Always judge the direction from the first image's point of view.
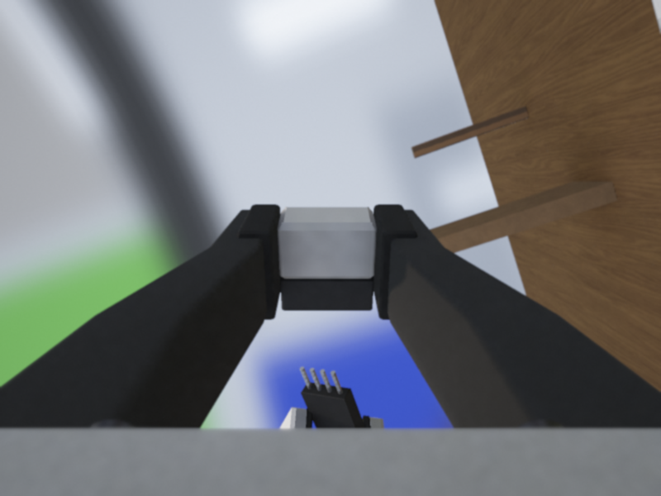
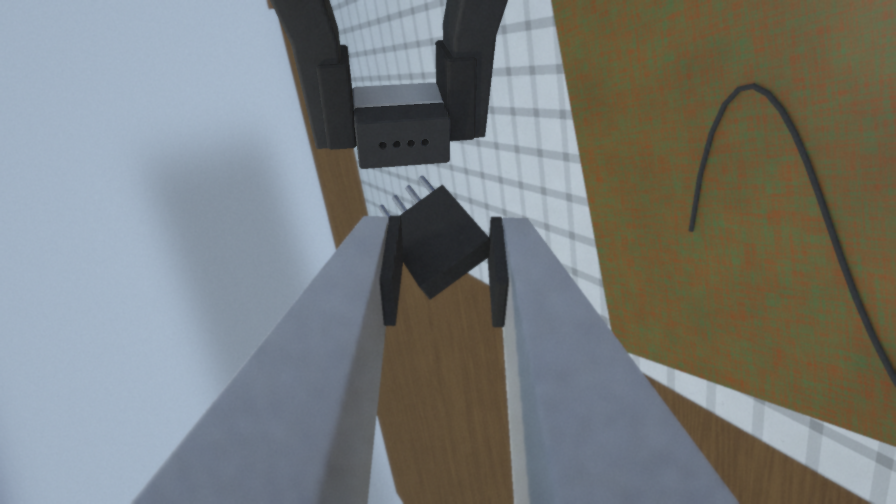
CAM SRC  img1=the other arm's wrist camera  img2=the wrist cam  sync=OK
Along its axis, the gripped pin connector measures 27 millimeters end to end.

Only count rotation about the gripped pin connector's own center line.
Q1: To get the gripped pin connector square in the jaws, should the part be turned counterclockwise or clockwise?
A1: counterclockwise
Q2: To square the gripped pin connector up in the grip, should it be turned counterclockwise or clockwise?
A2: counterclockwise
